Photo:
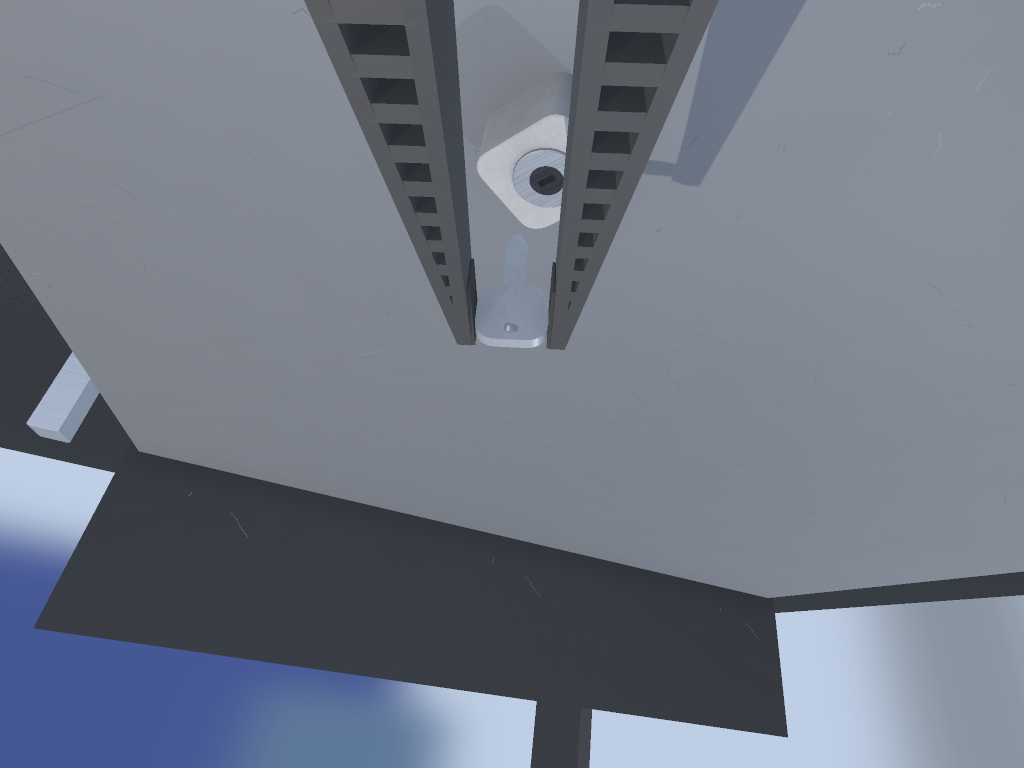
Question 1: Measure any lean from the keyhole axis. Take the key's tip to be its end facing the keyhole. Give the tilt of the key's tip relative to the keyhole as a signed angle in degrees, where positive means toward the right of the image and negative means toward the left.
-4°
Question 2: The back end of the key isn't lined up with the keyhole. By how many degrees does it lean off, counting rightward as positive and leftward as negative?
+4°
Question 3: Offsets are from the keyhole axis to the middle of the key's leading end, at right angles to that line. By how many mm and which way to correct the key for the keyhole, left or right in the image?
6.5 mm right
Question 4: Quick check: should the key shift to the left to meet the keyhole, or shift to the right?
It should shift to the right.
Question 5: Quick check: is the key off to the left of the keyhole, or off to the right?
It's off to the left.
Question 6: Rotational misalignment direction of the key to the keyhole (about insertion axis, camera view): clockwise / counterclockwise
clockwise
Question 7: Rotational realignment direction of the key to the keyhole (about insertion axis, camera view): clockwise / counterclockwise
counterclockwise
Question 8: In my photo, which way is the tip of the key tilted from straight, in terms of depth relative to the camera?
Away from the camera
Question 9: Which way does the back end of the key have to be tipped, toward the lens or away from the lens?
Away from the lens
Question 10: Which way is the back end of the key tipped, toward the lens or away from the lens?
Toward the lens
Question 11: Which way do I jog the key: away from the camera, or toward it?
away
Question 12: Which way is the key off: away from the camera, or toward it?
toward
